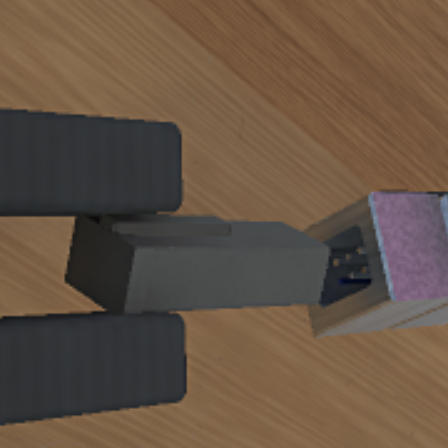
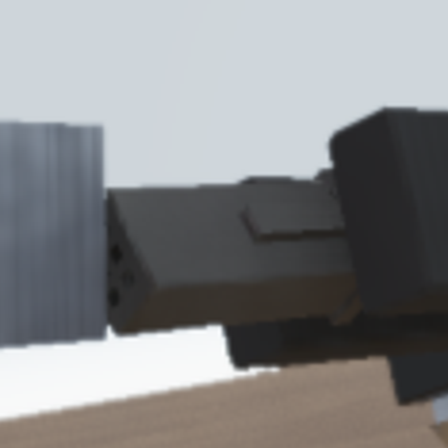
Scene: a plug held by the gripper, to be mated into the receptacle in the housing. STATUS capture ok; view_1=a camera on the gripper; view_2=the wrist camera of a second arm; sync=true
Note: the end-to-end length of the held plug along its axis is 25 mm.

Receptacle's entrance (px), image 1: (339, 266)
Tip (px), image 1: (300, 262)
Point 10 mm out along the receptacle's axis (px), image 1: (267, 269)
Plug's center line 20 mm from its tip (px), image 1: (141, 264)
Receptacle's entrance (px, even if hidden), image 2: (58, 234)
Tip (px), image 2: (109, 263)
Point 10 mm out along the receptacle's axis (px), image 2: (164, 232)
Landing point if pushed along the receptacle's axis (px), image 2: (69, 264)
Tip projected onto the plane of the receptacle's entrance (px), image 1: (325, 261)
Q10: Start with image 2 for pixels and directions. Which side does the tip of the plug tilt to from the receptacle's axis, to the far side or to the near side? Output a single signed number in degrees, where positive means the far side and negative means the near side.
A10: +1
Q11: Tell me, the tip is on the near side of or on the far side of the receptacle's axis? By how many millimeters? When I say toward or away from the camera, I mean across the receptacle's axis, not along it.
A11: Near side, 1.4 mm
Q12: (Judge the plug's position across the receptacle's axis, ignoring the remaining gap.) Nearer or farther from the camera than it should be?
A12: nearer
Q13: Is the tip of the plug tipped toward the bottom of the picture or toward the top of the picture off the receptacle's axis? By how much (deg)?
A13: Down, 2°
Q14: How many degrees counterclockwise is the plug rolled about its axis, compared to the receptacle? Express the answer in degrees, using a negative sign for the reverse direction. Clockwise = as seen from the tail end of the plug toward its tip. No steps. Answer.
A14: -36
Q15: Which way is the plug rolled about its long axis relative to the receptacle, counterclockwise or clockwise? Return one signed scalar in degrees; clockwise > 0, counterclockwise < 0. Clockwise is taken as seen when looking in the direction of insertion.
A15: +36
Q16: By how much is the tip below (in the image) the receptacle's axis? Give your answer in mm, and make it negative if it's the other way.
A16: +2.5
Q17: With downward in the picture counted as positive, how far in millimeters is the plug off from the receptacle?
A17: +2.5 mm
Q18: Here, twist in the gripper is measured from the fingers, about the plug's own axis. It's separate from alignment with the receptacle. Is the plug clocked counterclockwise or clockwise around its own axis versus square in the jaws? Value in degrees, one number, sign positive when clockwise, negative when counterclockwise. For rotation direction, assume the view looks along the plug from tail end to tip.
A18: +20
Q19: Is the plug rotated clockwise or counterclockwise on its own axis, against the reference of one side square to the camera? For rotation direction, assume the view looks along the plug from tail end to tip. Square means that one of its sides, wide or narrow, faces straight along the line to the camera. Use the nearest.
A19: Clockwise
